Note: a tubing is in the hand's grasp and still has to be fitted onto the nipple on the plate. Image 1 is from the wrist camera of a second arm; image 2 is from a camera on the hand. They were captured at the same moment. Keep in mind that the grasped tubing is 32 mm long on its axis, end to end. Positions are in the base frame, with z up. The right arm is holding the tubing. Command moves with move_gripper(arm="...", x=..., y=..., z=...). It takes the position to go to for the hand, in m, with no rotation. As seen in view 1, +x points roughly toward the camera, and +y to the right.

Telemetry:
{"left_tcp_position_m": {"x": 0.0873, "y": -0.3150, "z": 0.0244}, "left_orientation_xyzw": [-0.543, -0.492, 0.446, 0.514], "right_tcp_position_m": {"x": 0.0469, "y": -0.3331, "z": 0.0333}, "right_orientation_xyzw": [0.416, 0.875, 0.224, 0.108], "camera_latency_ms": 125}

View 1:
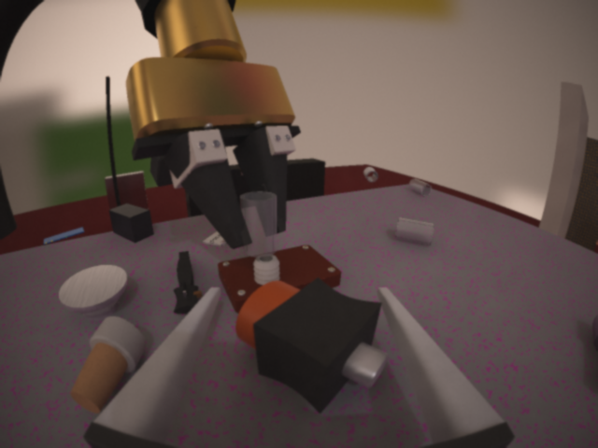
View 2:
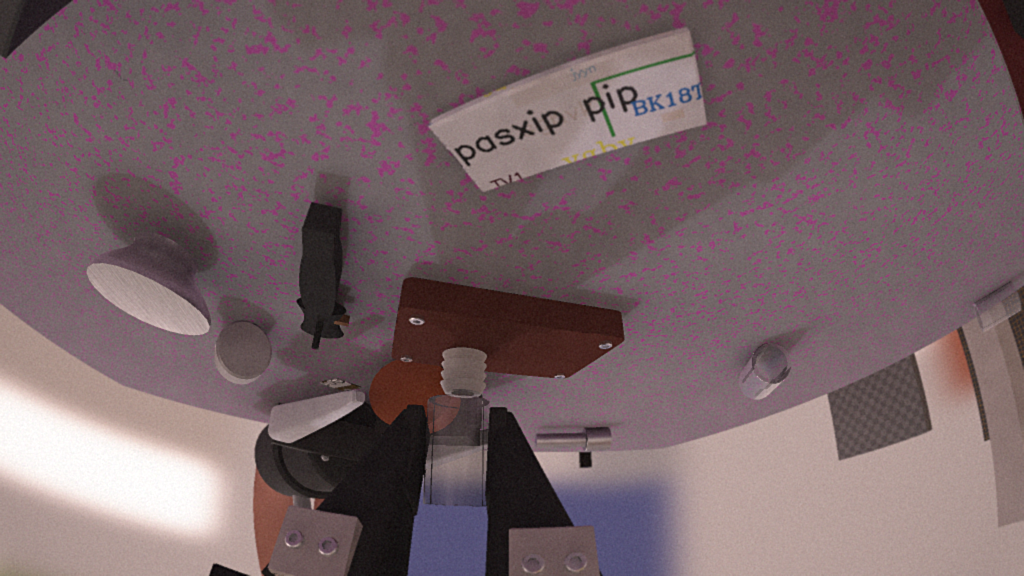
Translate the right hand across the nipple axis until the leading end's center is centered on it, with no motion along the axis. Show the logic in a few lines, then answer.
Now at {"x": 0.0469, "y": -0.3331, "z": 0.0333}
Move by {"x": 0.0037, "y": 0.0035, "z": 0.0000}
x: 0.0469 + 0.0037 = 0.0506
y: -0.3331 + 0.0035 = -0.3296
z: 0.0333 + 0.0000 = 0.0333
So: move_gripper(arm="right", x=0.0506, y=-0.3296, z=0.0333)
